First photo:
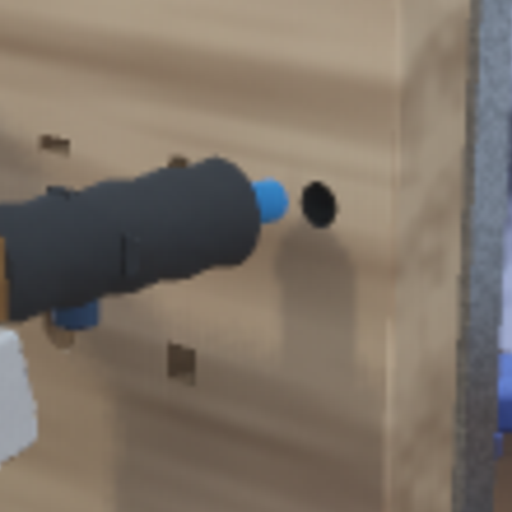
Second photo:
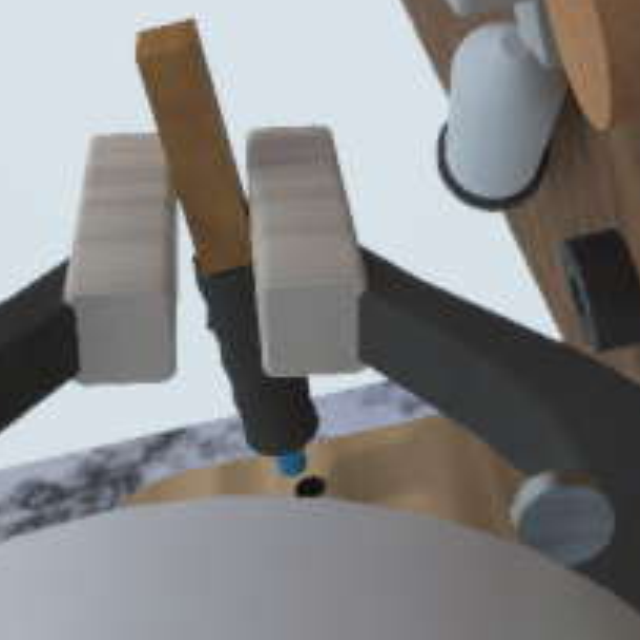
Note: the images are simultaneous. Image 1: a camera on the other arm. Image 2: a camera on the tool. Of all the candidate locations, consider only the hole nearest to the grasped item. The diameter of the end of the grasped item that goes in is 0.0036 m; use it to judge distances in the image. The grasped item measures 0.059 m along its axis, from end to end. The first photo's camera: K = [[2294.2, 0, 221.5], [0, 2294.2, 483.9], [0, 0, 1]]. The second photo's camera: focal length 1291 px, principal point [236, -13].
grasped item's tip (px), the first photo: [273, 200]
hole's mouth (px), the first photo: [318, 205]
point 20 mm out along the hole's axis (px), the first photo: [154, 249]
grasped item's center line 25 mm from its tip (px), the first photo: [49, 253]
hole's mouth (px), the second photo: [310, 488]
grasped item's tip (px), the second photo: [293, 466]
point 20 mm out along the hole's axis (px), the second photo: [273, 357]
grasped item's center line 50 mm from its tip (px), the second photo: [188, 115]
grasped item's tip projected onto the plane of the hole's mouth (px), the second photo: [302, 496]
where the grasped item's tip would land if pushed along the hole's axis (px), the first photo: [310, 190]

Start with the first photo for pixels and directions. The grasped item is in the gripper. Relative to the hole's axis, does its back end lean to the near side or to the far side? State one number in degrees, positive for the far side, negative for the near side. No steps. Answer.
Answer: 1.8

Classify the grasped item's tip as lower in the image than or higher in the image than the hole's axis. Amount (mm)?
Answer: higher, 1 mm

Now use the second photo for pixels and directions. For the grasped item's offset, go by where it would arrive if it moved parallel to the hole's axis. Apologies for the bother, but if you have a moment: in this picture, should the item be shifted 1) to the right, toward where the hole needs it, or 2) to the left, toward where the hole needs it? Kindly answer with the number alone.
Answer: 1

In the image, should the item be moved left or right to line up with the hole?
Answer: Right
